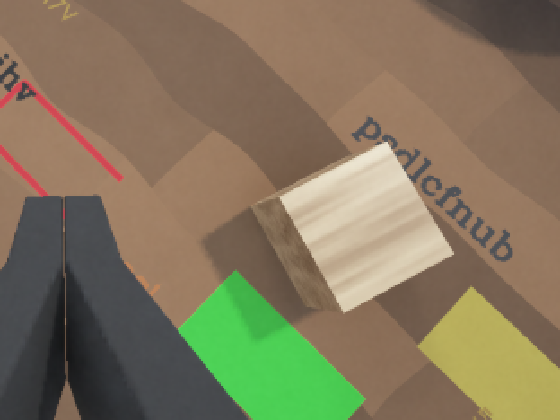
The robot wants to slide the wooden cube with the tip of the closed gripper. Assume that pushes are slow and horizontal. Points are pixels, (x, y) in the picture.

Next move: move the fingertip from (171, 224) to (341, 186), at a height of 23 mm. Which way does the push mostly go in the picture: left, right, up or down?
right

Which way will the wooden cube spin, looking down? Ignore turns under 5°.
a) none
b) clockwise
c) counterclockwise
b
